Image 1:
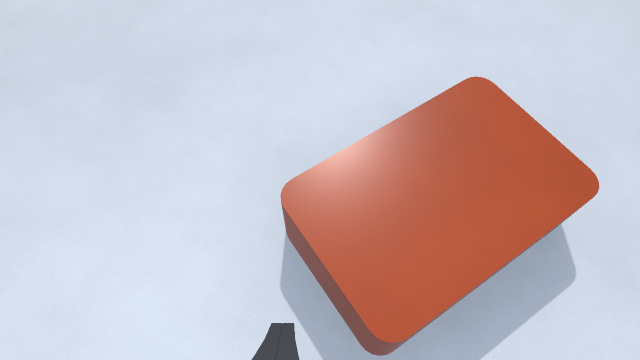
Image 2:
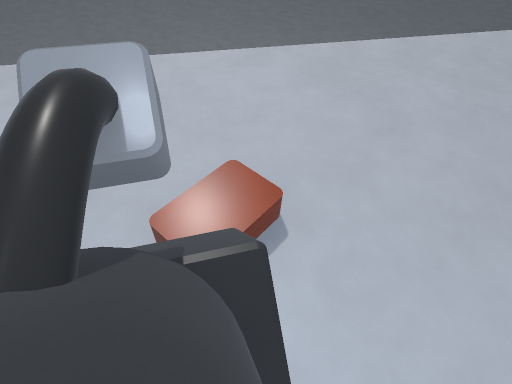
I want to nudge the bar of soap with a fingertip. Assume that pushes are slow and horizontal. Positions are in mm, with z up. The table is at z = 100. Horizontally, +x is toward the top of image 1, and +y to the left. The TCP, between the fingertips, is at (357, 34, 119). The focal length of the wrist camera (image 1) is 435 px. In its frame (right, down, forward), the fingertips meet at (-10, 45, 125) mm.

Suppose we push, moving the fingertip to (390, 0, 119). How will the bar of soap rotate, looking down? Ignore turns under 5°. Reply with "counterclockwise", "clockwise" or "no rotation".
no rotation

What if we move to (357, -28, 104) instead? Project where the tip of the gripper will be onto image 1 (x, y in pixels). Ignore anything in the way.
(485, 344)

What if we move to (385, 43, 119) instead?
(258, 243)
